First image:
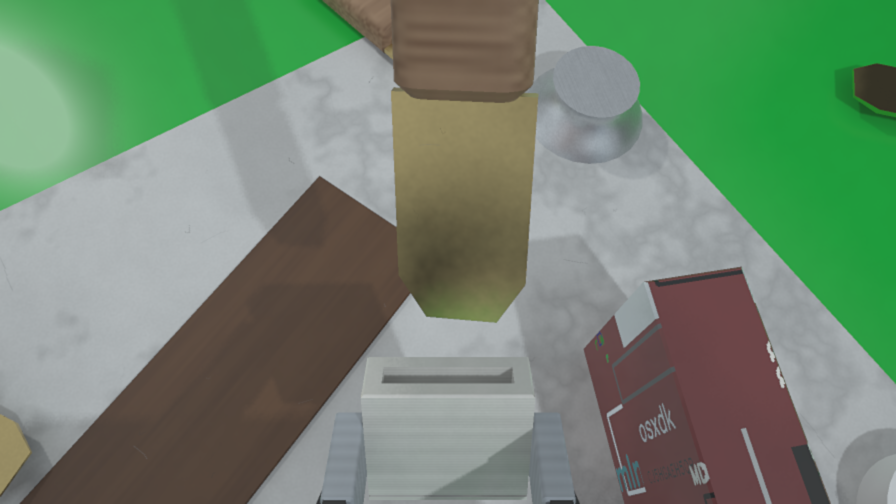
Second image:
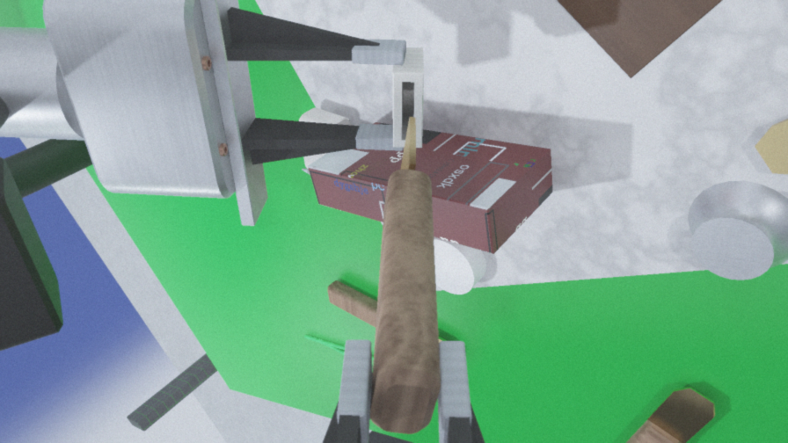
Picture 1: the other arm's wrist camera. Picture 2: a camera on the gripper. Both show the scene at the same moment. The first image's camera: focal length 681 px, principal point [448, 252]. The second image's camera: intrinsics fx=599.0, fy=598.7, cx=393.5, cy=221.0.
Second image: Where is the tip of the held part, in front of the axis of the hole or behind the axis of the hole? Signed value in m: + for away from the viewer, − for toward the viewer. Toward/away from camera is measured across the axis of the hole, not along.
0.0022

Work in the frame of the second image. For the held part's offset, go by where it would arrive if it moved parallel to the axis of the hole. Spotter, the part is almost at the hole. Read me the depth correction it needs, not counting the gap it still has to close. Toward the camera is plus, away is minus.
+2.2 mm
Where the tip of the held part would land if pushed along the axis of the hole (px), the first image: [460, 374]

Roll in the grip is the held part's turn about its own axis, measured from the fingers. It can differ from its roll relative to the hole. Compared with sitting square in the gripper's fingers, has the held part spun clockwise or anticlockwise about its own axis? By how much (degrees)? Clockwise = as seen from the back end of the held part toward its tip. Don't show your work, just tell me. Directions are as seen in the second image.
Clockwise, 8 degrees
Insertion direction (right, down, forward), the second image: [0.03, -0.59, 0.81]

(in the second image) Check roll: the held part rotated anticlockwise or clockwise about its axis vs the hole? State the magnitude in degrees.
Clockwise, 8 degrees

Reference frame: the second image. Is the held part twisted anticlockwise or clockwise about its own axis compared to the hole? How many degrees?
Clockwise, 8 degrees
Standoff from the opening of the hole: 0.0119 m
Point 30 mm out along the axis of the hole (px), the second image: [407, 153]
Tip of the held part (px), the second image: [408, 133]
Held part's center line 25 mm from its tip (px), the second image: [407, 170]
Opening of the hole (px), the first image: [448, 375]
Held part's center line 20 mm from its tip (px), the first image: [462, 208]
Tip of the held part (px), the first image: [461, 318]
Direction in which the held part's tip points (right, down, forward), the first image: [0.00, 0.87, 0.50]
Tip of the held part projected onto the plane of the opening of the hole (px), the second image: [408, 117]
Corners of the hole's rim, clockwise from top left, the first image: [383, 367], [512, 367], [514, 383], [381, 383]
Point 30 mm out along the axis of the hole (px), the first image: [448, 220]
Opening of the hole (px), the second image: [407, 112]
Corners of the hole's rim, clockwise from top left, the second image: [401, 81], [414, 81], [413, 140], [401, 140]
